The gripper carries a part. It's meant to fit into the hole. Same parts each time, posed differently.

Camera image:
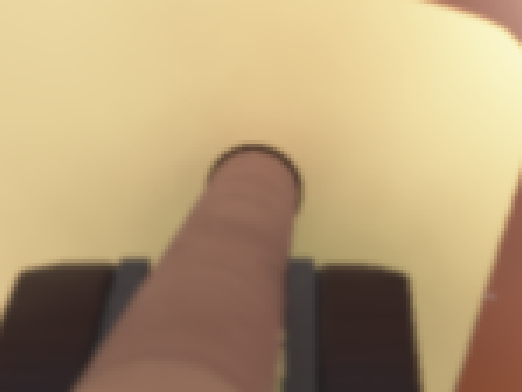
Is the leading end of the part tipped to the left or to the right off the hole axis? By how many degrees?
0 degrees

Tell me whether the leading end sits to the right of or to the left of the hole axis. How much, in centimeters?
0.0 cm

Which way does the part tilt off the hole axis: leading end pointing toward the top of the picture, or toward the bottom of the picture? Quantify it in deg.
0 degrees
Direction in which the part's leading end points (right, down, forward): [-0.12, -0.18, 0.98]

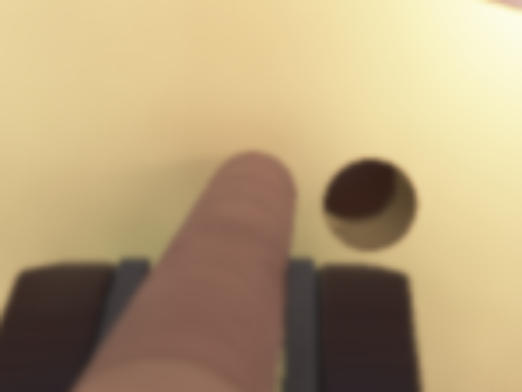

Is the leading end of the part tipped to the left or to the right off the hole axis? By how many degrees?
4 degrees right

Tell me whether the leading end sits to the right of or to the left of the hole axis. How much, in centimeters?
1.4 cm left

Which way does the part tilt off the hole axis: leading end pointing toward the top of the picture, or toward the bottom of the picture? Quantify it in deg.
0 degrees
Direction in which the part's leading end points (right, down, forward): [-0.12, -0.18, 0.98]

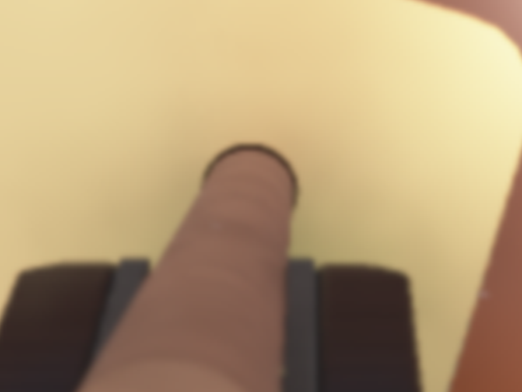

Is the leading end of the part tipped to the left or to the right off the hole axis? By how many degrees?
0 degrees

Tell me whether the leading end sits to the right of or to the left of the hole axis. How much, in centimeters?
0.0 cm

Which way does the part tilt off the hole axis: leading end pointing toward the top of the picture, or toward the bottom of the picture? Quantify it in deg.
0 degrees
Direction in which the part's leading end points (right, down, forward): [-0.12, -0.18, 0.98]

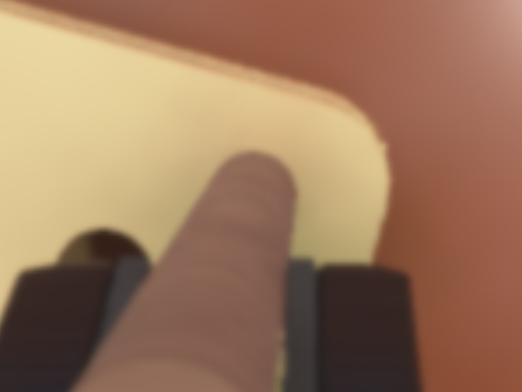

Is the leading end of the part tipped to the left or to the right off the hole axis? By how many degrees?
0 degrees

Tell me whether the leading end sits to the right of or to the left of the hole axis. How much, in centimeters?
1.9 cm right

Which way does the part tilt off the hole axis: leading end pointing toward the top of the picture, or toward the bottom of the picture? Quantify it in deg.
0 degrees
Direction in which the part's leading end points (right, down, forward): [-0.12, -0.18, 0.98]

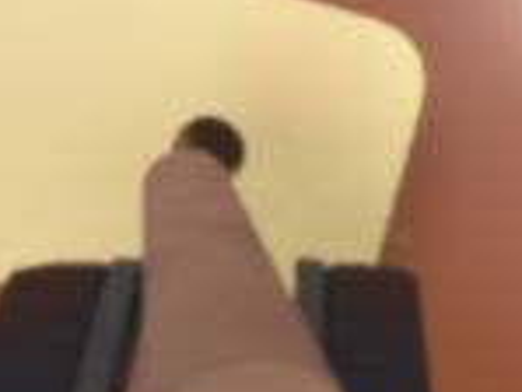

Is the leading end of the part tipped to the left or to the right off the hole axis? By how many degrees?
10 degrees left

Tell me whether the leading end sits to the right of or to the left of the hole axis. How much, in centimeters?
0.3 cm right

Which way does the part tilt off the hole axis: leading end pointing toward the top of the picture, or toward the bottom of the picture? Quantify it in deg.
0 degrees
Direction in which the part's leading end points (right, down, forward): [-0.27, -0.19, 0.94]

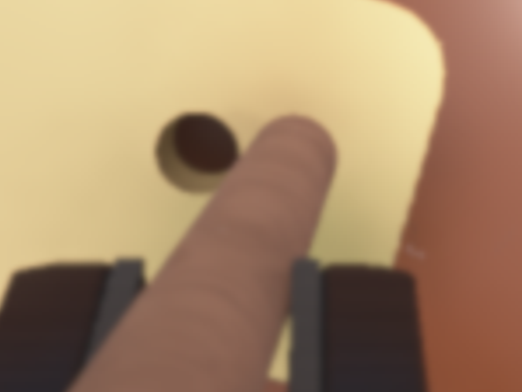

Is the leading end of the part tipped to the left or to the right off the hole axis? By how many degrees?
6 degrees right

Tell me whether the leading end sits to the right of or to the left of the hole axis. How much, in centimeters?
1.4 cm right

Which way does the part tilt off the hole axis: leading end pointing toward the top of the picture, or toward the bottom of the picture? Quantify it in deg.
6 degrees up
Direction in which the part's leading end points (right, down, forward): [-0.02, -0.28, 0.96]

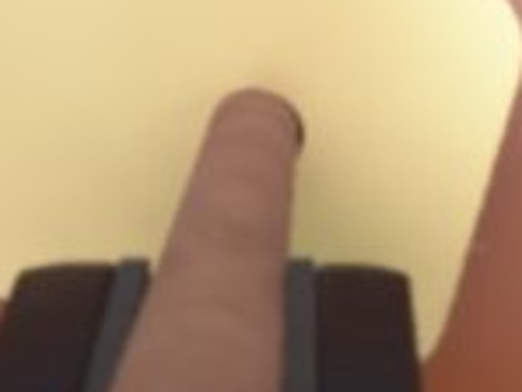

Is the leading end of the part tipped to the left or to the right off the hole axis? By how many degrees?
0 degrees

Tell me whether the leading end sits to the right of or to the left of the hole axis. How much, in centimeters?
0.0 cm

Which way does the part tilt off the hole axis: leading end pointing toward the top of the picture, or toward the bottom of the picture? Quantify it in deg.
10 degrees up
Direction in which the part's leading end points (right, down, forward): [-0.11, -0.35, 0.93]

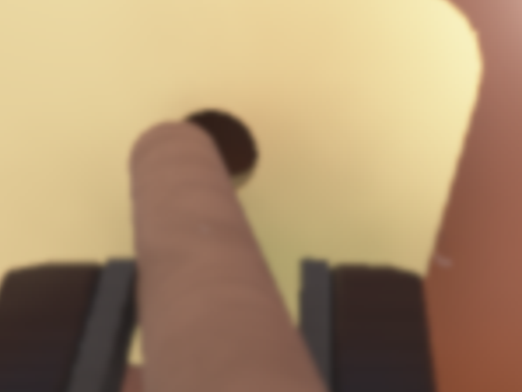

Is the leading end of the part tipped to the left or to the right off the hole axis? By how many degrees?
10 degrees left

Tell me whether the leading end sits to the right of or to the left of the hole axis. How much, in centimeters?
0.3 cm left

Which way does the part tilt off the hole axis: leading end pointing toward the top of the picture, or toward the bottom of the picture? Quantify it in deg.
5 degrees up
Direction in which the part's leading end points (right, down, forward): [-0.29, -0.26, 0.92]
